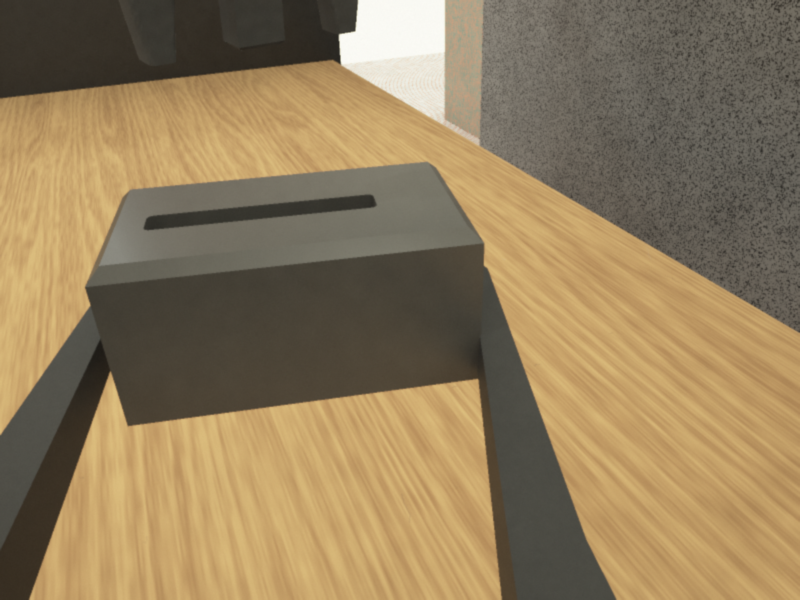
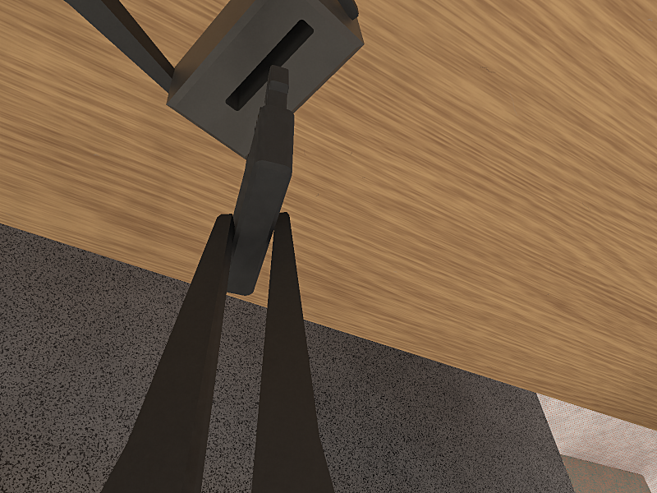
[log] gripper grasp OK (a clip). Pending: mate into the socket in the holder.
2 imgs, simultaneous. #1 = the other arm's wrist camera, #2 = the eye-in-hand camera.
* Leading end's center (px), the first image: (254, 44)
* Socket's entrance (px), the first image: (262, 211)
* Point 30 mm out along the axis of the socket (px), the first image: (234, 17)
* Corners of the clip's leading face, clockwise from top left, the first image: (137, 58), (339, 25), (357, 31), (151, 66)
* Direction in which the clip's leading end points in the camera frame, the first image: [0.00, 0.83, 0.56]
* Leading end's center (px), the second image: (266, 119)
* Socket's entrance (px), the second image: (267, 67)
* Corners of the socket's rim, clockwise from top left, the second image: (301, 17), (315, 30), (237, 112), (223, 101)
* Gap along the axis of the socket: 26.0 mm
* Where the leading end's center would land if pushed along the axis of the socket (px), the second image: (266, 75)
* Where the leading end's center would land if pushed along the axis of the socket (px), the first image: (276, 207)
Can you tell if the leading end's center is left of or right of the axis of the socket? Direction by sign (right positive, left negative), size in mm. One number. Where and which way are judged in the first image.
2.4
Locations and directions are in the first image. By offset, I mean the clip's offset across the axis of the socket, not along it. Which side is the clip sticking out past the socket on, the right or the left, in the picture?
right
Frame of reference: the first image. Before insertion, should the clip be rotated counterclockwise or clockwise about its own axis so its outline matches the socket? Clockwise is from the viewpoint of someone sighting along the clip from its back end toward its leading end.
Clockwise
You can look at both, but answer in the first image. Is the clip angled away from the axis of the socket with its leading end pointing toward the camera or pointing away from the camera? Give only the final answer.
Away
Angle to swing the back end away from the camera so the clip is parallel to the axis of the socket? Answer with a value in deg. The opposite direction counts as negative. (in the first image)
3
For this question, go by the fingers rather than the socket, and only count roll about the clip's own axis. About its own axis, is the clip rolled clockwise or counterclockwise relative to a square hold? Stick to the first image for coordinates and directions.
Clockwise
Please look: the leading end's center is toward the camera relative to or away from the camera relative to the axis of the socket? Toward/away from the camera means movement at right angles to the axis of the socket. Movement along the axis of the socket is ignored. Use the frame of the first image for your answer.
Away
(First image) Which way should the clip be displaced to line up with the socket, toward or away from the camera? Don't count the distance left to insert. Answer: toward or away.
toward
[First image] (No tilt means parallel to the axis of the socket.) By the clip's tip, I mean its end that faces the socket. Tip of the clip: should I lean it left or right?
Right.
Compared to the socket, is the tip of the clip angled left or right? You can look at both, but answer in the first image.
Left.
